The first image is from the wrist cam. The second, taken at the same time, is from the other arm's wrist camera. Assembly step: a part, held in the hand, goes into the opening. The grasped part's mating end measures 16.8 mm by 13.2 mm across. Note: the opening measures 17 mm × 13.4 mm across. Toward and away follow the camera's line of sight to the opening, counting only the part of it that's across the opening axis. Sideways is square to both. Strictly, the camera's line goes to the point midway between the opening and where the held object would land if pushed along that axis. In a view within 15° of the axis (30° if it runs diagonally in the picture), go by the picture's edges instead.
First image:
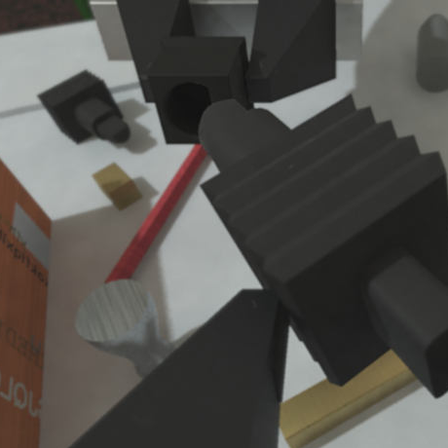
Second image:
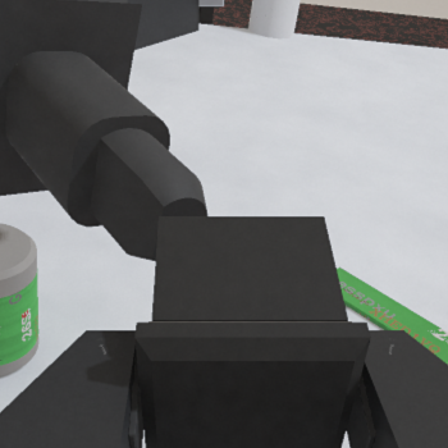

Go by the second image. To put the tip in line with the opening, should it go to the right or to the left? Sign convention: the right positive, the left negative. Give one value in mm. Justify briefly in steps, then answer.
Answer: Tip at [176, 230], opening at [238, 274]
Gap along the axis ≈ 8.2 mm
Pushed straight in, it lands at [174, 267]
Its miss has a component of 63.1 px to the left
Scale that way ≈ 6.91 px/mm
Offset = 63.1 / 6.91 = 9.1 mm
Answer: 9.1

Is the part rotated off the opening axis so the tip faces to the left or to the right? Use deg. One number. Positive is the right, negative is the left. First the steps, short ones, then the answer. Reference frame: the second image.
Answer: Tip at [176, 230]
50 mm back along its center line: [43, 95]
If it were straight, that would be at [181, 79]
The difference has a component of 133.5 px to the left
At about 4.87 px/mm, that's 133.5 / 4.87 = 27.4 mm
Its rear end leans asin(27.4 / 50) = 33° that way, so its tip points to the right
Answer: 33

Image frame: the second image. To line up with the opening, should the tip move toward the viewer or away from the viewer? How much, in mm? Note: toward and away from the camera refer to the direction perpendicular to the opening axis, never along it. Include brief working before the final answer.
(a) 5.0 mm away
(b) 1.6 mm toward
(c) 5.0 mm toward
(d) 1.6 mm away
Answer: The second image: tip at [176, 230], opening at [238, 274]
The first image: tip at [221, 121], opening at [195, 111]
Let g be the gap along the axis, d the offset away from the second image's camera, and s the offset to the right in the second image
s ≈ -9.1 mm
In the second image it looks 7.3 mm out along the axis: 0.69 g - 0.72 d - 0.05 s = 7.3
In the first image it looks -0.6 mm out along the axis: 0.53 g + 0.74 d + 0.42 s = -0.6
Solving: g = 8.3 mm, d = -1.6 mm
Answer: d

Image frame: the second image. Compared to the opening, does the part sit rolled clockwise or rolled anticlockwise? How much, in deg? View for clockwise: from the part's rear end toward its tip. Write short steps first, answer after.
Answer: Across its tip, its midline runs from [168, 261] to [184, 198]
Matched to the opening, that would run from [176, 259] to [175, 200]
So it's rolled about 15° anticlockwise
Answer: Anticlockwise, 15°

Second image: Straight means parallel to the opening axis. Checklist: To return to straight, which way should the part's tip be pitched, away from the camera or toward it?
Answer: The tip should be pitched 2° toward the camera.

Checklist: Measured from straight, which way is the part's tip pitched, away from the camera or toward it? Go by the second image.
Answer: The tip is pitched 2° away from the camera.
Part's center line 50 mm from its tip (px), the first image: [317, 220]
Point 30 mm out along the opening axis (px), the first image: [168, 172]
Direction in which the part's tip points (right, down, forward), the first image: [-0.55, -0.55, 0.63]
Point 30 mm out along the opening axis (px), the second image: [230, 159]
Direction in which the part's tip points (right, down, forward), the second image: [0.55, 0.57, -0.61]
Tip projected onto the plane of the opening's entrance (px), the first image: [226, 107]
